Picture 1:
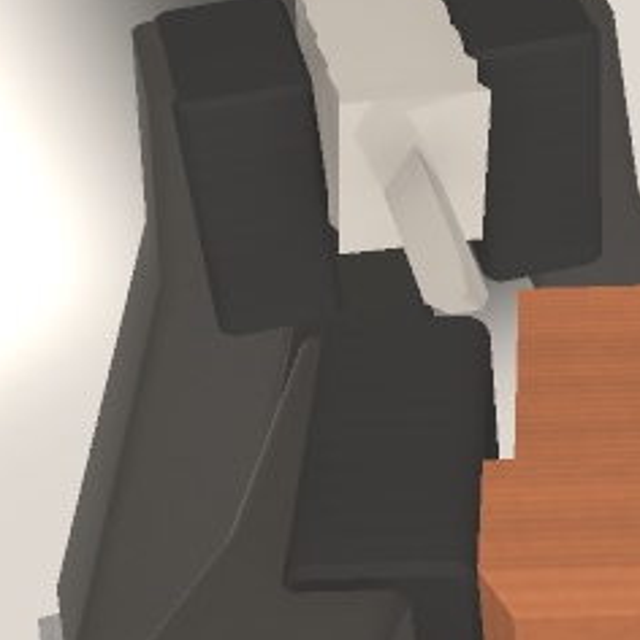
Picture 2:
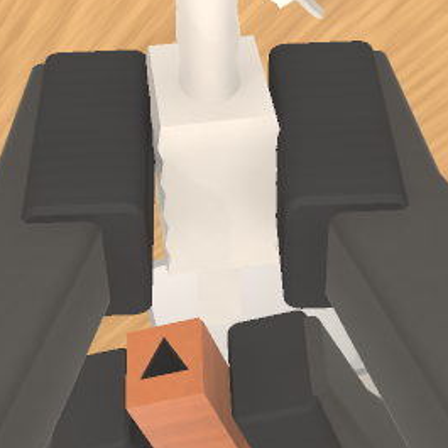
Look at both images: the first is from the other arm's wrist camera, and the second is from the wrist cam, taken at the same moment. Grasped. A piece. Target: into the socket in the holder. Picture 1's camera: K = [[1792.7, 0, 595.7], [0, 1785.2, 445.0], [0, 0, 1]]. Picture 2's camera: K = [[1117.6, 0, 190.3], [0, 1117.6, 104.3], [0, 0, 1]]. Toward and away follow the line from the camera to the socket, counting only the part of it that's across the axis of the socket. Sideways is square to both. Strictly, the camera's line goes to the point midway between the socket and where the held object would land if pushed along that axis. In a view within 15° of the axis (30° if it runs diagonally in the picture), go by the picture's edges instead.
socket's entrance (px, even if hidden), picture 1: [594, 351]
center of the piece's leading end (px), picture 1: [466, 305]
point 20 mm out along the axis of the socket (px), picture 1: [589, 176]
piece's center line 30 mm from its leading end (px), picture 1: [365, 55]
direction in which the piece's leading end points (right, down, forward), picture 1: [0.30, 0.68, -0.67]
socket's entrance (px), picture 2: [164, 361]
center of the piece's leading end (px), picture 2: [218, 320]
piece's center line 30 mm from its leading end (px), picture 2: [210, 94]
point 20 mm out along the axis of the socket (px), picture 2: [95, 253]
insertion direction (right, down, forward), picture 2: [0.32, 0.68, 0.66]
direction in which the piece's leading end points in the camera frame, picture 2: [0.04, 0.78, 0.63]
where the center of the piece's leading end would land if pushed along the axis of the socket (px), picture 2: [234, 350]
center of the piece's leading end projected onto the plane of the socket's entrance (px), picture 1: [462, 360]
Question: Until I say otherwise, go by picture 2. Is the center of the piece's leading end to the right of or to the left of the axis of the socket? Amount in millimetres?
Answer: right, 7.2 mm
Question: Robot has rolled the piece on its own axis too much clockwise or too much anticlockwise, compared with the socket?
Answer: anticlockwise
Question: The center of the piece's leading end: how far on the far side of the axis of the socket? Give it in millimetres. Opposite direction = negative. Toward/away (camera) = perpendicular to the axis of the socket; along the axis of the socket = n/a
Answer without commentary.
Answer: -3.6
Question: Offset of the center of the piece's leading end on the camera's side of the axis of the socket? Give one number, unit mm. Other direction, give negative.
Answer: 3.6
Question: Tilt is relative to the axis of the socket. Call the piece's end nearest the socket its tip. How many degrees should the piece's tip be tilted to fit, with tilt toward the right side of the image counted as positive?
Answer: 16.8°
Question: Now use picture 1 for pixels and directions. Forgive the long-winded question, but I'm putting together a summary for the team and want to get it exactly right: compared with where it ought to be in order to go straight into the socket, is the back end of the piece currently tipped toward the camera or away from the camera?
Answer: Toward
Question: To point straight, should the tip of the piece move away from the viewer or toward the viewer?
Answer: toward
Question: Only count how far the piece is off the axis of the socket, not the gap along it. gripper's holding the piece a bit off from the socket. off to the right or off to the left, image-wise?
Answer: to the left
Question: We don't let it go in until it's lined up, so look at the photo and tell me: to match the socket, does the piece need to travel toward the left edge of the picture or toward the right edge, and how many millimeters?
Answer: Toward the right edge, 8.0 mm
